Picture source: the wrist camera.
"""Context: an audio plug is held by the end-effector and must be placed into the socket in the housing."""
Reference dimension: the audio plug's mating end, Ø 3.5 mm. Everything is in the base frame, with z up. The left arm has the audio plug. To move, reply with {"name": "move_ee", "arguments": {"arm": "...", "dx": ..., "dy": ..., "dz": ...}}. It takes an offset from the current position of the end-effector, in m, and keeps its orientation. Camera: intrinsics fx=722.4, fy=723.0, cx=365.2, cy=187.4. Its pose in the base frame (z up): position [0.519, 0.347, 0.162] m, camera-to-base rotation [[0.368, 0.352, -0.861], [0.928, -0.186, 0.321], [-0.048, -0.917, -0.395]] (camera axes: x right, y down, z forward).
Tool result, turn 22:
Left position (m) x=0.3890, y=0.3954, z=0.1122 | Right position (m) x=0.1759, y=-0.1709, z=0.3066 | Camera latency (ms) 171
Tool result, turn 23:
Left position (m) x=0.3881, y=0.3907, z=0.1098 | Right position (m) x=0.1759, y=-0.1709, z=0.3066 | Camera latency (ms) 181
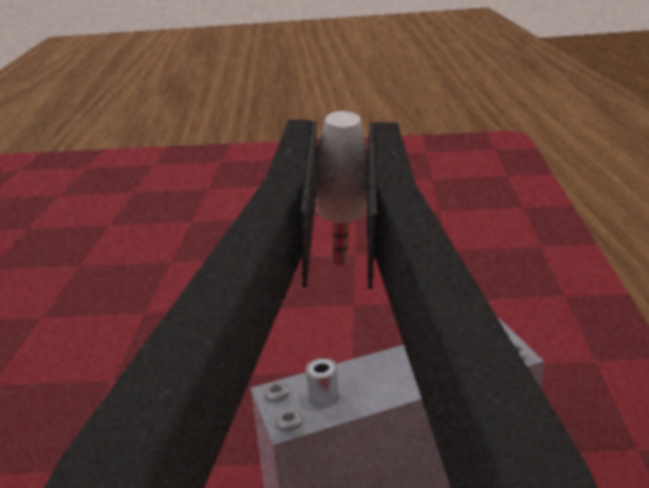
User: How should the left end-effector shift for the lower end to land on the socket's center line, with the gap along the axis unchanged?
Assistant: {"name": "move_ee", "arguments": {"arm": "left", "dx": -0.0107, "dy": -0.0034, "dz": 0.0000}}
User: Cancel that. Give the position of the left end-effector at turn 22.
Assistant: x=0.3890, y=0.3954, z=0.1122
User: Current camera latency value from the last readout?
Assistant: 181 ms
